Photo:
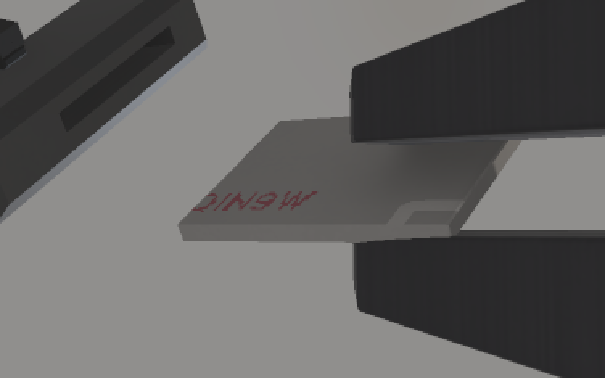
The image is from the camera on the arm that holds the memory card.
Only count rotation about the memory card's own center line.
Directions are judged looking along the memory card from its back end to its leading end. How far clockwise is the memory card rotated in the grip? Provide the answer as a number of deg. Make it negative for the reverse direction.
-30
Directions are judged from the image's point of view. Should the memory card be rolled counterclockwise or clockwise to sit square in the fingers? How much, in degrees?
clockwise, 30°
